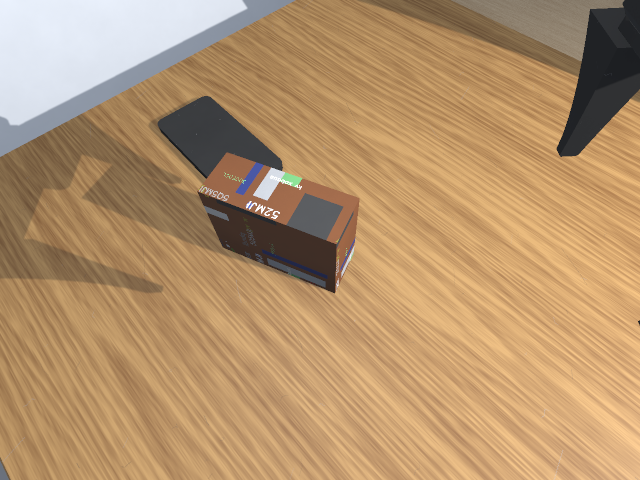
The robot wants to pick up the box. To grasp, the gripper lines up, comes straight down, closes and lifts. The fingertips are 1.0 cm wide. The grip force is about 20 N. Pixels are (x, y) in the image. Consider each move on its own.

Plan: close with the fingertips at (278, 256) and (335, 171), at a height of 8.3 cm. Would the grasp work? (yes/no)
yes

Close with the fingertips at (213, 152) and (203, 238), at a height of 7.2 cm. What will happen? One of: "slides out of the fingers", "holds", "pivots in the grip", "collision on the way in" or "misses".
slides out of the fingers

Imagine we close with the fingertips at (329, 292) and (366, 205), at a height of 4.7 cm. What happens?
It's held firmly, and lifts cleanly.
